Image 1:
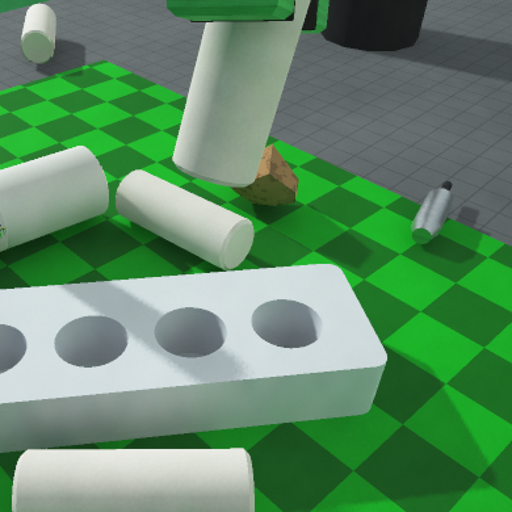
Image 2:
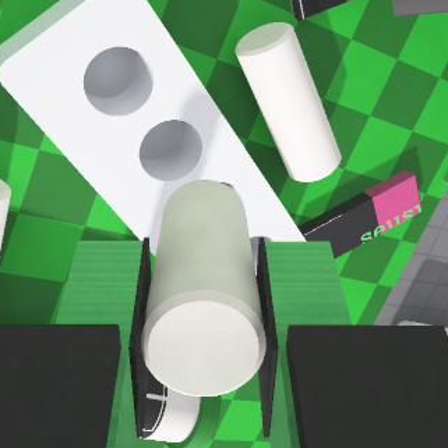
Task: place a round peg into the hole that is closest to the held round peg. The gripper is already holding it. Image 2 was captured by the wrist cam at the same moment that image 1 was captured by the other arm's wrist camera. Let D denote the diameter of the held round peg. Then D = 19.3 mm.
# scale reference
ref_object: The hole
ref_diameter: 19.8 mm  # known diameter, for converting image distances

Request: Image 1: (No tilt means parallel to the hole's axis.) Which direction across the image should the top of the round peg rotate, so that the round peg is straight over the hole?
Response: Left
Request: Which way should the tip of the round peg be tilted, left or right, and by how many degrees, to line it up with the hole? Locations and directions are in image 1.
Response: Right, 13 degrees
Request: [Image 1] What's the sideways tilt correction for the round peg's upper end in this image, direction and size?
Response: Left, 13°
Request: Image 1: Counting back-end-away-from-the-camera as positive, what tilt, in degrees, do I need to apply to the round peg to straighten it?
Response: -17 degrees
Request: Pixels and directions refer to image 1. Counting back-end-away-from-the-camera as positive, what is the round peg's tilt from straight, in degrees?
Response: 17 degrees
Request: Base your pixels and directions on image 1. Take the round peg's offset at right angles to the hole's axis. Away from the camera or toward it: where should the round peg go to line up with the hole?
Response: Toward it
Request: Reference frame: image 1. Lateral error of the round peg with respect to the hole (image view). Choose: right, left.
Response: Right
